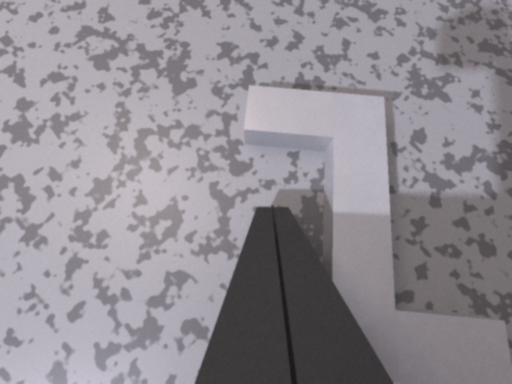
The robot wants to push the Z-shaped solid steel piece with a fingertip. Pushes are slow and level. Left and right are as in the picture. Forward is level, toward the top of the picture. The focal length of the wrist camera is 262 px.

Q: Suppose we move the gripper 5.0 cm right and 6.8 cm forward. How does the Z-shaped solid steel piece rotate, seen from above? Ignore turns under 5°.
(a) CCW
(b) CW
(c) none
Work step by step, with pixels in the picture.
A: The push goes from (271, 218) to (352, 107).
In the picture, it goes mostly up.
The center of mass is at (354, 219).
The push's line passes left of the center of mass.
Pushing up, left of the center of mass, turns it clockwise.
Answer: b
